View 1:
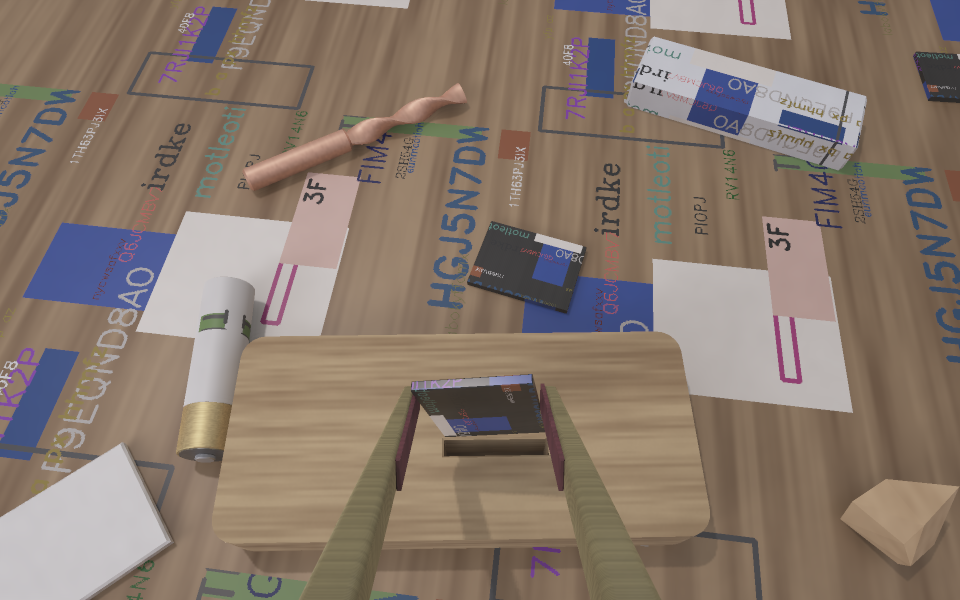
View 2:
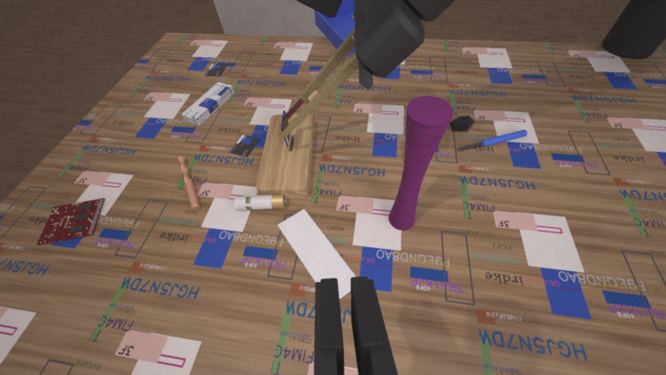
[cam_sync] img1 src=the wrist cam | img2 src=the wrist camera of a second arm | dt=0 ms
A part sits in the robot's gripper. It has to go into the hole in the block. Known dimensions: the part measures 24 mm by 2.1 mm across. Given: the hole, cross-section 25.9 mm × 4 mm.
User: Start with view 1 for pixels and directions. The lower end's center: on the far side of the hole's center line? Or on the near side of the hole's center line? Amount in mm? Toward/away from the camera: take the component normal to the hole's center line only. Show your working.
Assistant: View 1: lower end at (494, 430), hole at (496, 446)
View 2: lower end at (288, 137), hole at (291, 142)
Let g be the gap along the axis, d the offset away from view 1's camera, and s the offset to the right in view 1
s ≈ -0.6 mm
In view 1 it looks 3.7 mm out along the axis: 0.26 g + 0.97 d + 0.01 s = 3.7
In view 2 it looks 5.8 mm out along the axis: 0.72 g + 0.25 d + 0.64 s = 5.8
Solving: g = 8.0 mm, d = 1.7 mm
So: Far side, 1.7 mm

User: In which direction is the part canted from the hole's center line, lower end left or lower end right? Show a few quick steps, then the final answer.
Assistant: Lower end at (494, 430)
30 mm back along its center line: (472, 386)
If it were straight, that would be at (498, 386)
The difference has a component of 25.5 px left
At about 5.1 px/mm, that's 25.5 / 5.1 = 5.0 mm
Its back end leans asin(5.0 / 30) = 10° that way, so its lower end points right
So: Right

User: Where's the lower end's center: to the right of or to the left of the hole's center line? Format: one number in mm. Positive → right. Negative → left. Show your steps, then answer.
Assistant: Lower end at (494, 430), hole at (496, 446)
Gap along the axis ≈ 8.0 mm
Pushed straight in, it lands at (494, 440)
Its miss has a component of 2.5 px left
Scale that way ≈ 4.03 px/mm
Offset = 2.5 / 4.03 = 0.6 mm
So: -0.6
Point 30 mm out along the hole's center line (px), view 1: (499, 408)
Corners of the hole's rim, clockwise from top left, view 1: (443, 439), (547, 438), (549, 454), (443, 455)
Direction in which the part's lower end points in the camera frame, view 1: [0.17, 0.47, 0.87]
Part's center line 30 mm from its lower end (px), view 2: (283, 120)
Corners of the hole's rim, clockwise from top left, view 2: (291, 134), (294, 134), (292, 150), (288, 150)
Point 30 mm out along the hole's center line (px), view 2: (287, 122)
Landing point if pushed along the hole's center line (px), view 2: (290, 143)

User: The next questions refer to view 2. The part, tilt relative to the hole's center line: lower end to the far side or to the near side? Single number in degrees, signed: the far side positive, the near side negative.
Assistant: +9

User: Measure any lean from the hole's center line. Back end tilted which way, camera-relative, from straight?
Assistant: Toward the camera.
